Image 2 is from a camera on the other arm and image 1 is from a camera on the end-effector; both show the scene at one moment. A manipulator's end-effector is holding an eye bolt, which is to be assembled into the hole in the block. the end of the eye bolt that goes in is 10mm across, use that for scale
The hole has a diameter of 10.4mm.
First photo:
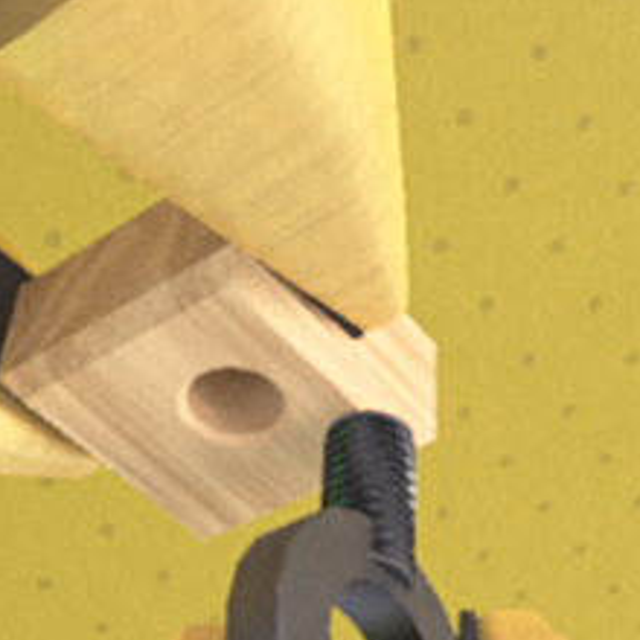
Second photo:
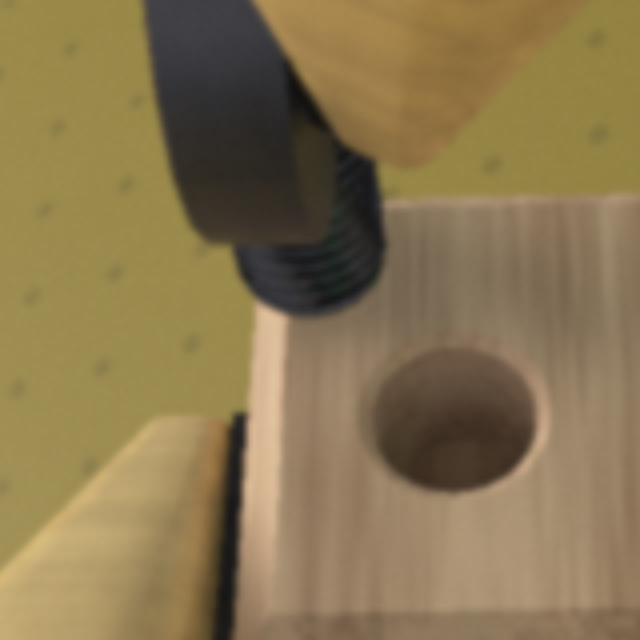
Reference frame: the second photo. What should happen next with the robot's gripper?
Move the eye bolt 7.6 mm right and 12.6 mm closer to the camera. Then push it straight in.
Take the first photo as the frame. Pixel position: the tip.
(369, 438)
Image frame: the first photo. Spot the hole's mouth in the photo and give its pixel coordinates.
(234, 407)
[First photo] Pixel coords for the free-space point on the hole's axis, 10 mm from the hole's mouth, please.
(225, 481)
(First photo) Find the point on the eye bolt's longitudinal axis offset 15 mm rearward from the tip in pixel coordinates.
(365, 551)
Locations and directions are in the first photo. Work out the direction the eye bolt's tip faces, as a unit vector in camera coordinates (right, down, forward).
[0.05, -0.79, 0.61]
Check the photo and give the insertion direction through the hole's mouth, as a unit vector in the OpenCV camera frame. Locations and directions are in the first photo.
[0.05, -0.79, 0.61]
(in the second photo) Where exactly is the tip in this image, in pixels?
(312, 257)
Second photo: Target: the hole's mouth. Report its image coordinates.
(454, 412)
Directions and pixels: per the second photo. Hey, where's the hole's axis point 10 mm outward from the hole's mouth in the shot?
(448, 325)
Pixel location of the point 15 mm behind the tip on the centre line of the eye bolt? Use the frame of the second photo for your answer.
(286, 112)
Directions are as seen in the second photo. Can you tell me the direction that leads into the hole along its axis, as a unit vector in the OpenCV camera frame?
[0.02, 0.54, 0.84]
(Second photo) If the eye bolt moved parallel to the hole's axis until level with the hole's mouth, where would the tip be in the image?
(313, 261)
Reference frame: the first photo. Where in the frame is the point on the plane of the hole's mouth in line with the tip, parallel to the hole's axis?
(369, 435)
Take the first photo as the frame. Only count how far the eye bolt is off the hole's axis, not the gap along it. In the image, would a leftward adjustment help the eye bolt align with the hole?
Yes
